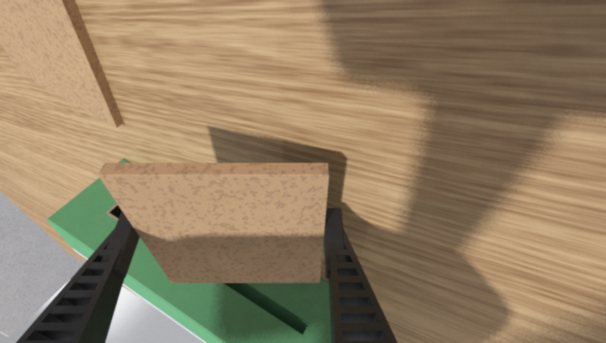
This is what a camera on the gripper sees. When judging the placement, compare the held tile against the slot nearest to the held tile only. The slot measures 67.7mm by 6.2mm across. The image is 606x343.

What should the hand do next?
Swing the held tile's rear end 7 degrees right and 5 degrees closer to the camera, pivoting on its leading end. Twist it 30 degrees clockwise, as seen from its rear end. Shift the held tile 0.8 mm right and 1.2 mm farther from the camera. Then slide it straight in.
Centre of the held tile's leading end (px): [246, 278]
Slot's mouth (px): [247, 291]
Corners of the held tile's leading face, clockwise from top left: [174, 273], [319, 273], [319, 283], [171, 283]
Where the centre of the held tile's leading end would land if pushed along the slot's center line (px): [246, 294]
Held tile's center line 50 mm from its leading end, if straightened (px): [245, 224]
